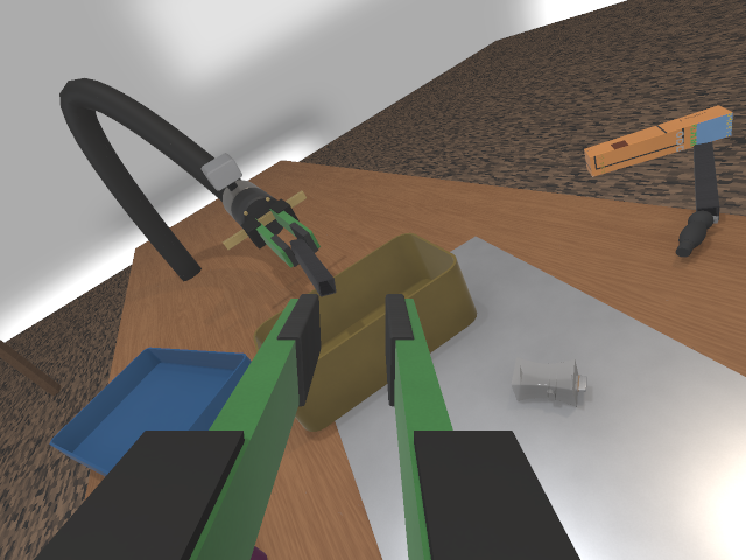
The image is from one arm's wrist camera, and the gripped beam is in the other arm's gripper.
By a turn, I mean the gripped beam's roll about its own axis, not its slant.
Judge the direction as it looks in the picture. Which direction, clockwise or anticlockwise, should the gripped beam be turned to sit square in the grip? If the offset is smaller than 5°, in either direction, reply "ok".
anticlockwise
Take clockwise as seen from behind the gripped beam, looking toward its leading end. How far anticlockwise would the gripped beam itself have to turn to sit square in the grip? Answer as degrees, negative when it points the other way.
-20.4
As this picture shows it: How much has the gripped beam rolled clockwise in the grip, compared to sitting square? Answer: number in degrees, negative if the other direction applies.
+20.4
